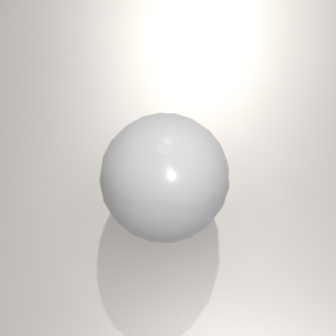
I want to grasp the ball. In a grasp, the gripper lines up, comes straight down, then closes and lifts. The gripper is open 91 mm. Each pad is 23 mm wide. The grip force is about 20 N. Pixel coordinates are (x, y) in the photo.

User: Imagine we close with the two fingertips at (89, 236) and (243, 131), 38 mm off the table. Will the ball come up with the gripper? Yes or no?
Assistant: Yes
